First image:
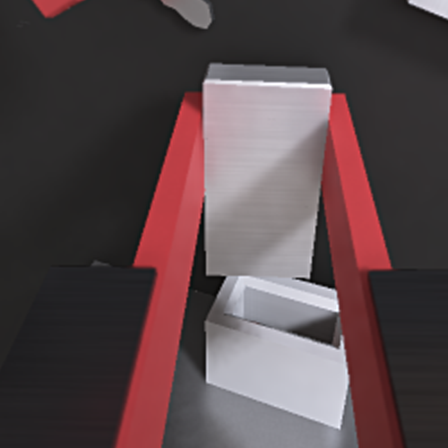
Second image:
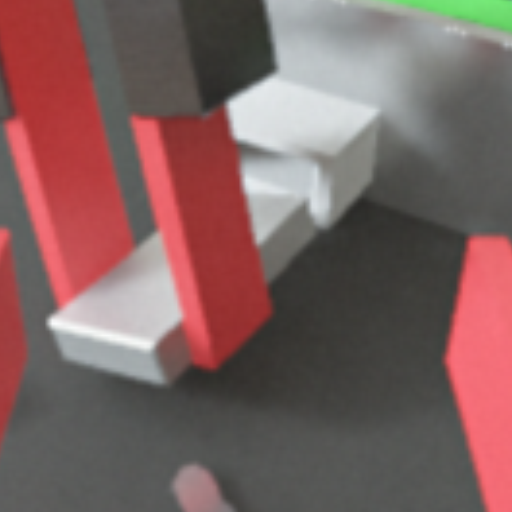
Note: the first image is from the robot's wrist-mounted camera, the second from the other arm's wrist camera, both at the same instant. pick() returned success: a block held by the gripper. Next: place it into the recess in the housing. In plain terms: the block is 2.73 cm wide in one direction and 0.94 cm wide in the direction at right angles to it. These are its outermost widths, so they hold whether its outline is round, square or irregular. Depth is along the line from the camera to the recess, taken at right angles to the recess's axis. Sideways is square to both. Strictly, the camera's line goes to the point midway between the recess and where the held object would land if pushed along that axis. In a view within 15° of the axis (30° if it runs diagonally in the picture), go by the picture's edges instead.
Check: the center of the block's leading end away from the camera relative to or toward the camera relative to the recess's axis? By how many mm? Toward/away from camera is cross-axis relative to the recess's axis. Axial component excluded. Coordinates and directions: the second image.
4.5 mm toward

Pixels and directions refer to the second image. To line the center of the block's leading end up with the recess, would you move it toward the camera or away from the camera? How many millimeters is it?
4.5 mm away

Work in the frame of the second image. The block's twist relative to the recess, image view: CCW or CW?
CCW

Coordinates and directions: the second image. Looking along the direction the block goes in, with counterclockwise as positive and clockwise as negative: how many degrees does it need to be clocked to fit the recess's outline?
-17°
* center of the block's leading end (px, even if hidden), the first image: [258, 263]
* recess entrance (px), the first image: [285, 308]
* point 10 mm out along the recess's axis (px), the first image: [288, 282]
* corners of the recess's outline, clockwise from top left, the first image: [244, 280], [339, 307], [333, 340], [231, 309]
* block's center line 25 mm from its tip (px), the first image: [261, 191]
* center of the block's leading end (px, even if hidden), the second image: [263, 209]
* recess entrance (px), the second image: [259, 169]
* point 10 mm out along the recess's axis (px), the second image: [237, 188]
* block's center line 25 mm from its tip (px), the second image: [202, 264]
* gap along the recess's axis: 12.7 mm
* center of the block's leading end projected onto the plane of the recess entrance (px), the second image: [290, 183]
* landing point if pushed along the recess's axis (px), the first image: [256, 297]

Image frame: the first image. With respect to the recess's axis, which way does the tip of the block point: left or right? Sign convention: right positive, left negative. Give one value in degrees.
0
